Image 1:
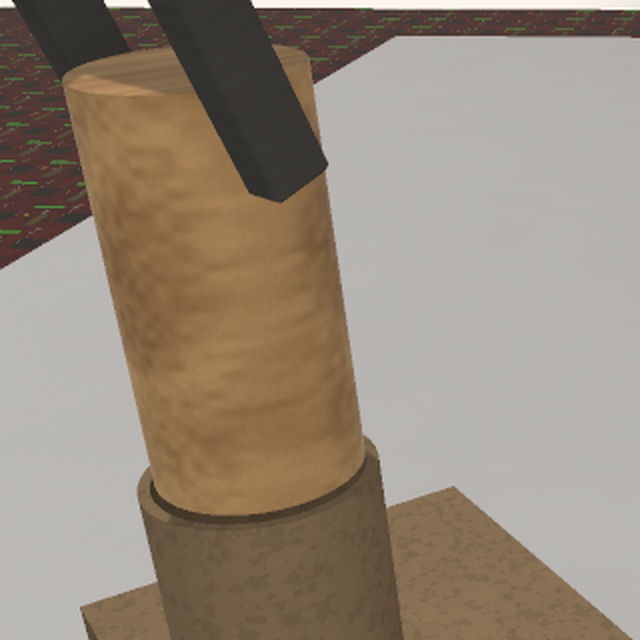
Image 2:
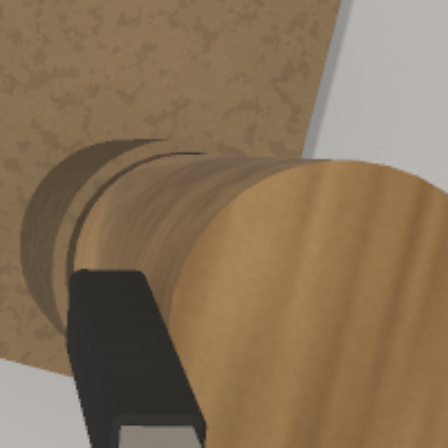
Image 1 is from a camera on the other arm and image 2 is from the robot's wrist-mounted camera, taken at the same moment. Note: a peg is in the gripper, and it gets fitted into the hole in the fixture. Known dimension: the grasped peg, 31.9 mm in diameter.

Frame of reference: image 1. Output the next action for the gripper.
It's lined up and straight, so slide it straight in.

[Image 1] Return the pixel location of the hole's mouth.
(259, 470)

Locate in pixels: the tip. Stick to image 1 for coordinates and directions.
(261, 463)

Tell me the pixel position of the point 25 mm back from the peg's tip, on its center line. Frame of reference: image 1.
(233, 312)

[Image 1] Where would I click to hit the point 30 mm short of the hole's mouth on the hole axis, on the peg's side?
(226, 288)

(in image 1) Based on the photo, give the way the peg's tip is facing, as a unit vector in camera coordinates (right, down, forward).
[0.03, 0.88, 0.48]

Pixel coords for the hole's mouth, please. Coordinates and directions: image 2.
(186, 272)

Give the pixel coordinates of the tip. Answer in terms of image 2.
(191, 271)

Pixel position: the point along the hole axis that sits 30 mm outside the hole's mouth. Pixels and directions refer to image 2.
(245, 297)

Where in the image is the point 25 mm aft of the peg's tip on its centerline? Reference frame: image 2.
(240, 292)

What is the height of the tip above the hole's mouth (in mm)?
1

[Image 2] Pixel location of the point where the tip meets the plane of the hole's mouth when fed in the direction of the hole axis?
(188, 270)

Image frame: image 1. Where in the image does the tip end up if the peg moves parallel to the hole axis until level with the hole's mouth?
(262, 470)
